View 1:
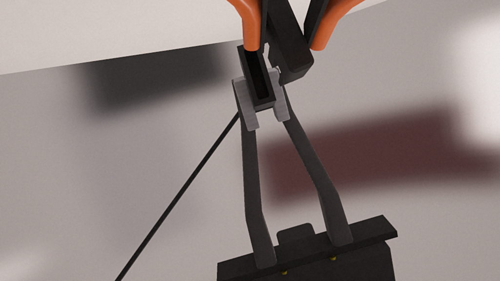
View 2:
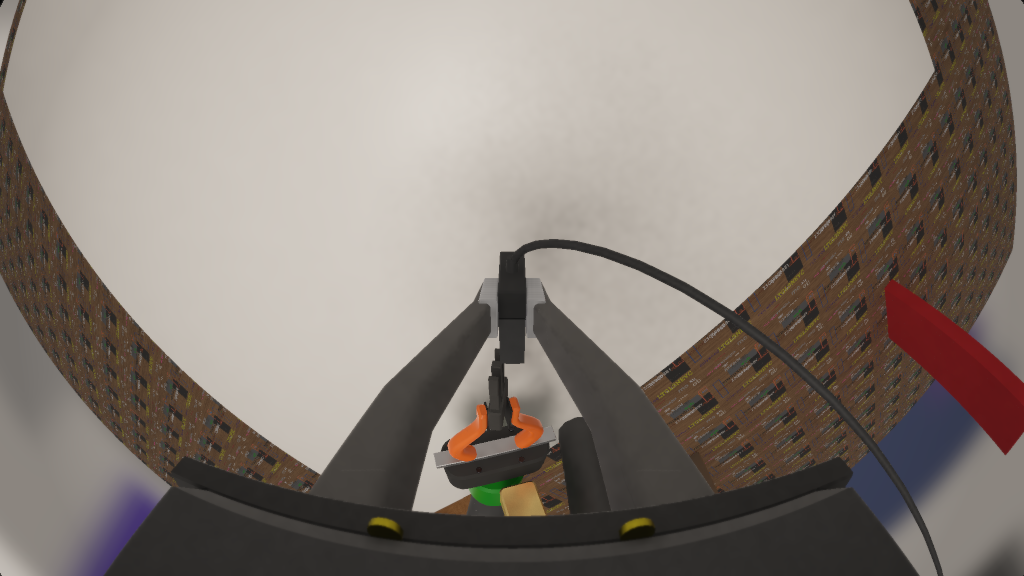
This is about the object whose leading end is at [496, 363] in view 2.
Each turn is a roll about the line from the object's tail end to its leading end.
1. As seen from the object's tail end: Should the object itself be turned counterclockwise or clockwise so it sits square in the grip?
Clockwise
